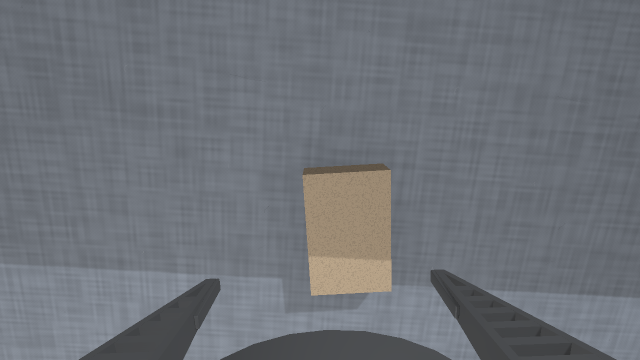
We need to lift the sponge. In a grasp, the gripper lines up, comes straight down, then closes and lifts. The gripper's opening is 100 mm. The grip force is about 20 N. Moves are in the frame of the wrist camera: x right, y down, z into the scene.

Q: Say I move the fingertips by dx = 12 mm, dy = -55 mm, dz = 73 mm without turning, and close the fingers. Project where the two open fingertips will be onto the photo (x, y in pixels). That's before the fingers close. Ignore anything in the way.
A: (270, 171) and (409, 166)

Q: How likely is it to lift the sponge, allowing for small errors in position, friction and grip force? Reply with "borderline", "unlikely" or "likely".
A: borderline
